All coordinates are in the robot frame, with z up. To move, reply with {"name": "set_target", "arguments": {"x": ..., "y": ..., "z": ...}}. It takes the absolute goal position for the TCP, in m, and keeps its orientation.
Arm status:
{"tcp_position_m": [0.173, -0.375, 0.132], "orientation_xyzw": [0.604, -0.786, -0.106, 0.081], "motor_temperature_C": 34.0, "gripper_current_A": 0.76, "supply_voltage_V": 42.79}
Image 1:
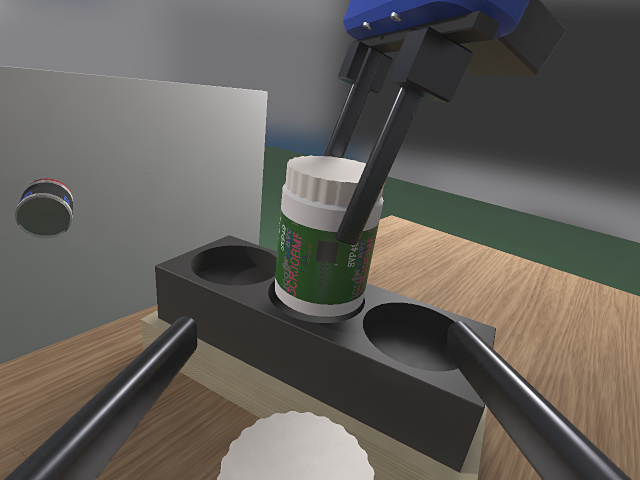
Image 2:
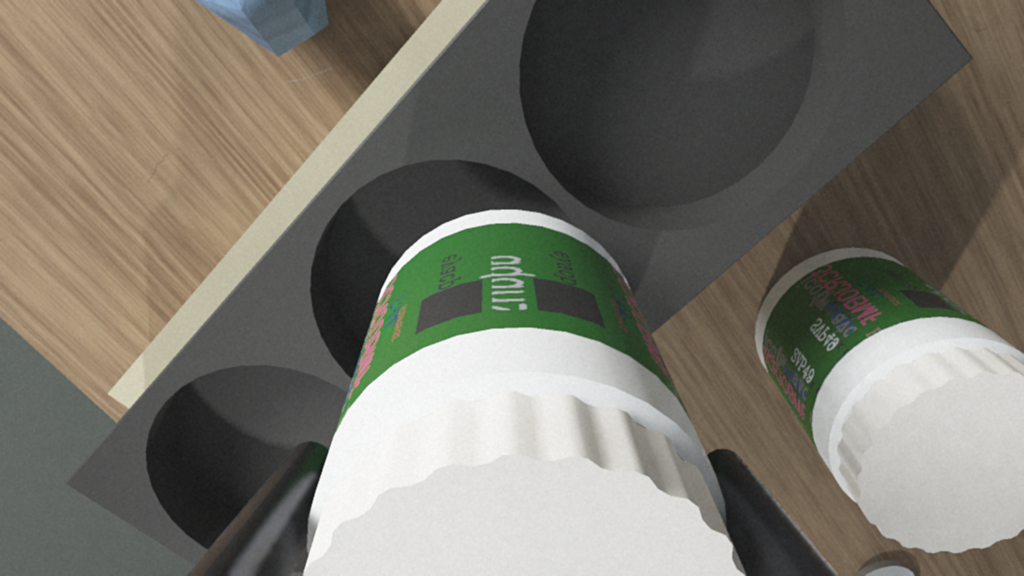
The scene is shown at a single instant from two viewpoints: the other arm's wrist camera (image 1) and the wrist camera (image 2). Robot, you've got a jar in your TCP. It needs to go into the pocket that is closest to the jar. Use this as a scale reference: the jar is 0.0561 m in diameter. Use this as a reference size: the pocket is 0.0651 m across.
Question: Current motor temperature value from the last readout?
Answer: 34.0 C
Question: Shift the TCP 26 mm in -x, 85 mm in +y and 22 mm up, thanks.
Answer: {"name": "set_target", "arguments": {"x": 0.147, "y": -0.290, "z": 0.154}}
